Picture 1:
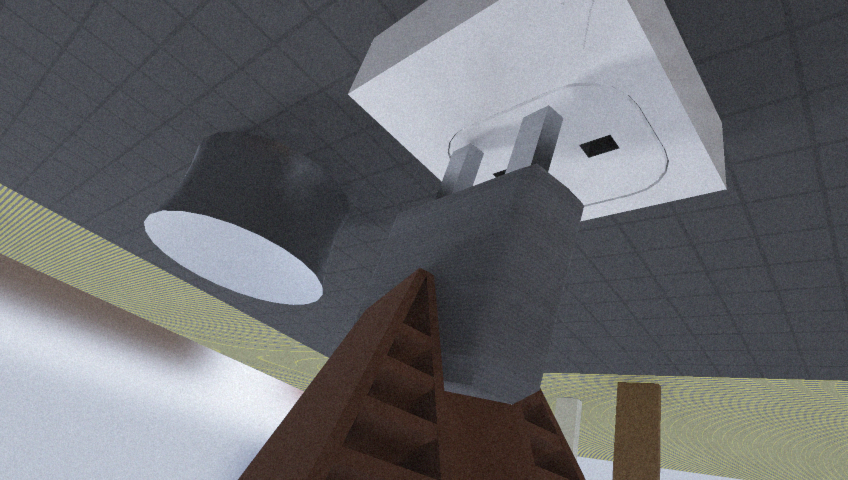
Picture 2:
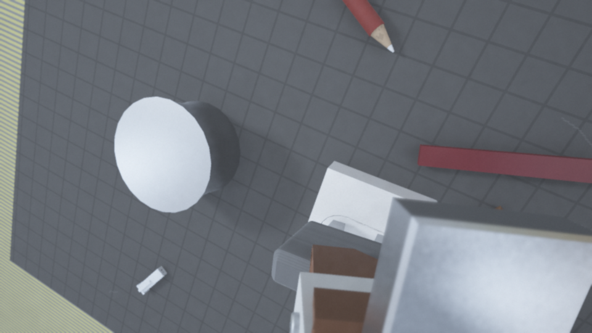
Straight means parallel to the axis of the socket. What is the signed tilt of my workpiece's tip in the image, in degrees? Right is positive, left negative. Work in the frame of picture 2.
8.7°
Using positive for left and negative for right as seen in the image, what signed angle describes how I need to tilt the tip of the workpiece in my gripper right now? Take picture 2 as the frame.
8.7°
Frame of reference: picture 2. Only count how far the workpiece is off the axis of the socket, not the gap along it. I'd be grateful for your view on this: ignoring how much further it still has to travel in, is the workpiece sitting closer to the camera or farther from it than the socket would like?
closer
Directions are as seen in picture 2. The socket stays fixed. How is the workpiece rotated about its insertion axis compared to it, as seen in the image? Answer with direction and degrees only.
counterclockwise 10.5 degrees
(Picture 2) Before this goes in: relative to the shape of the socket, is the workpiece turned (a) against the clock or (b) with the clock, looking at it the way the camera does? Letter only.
a
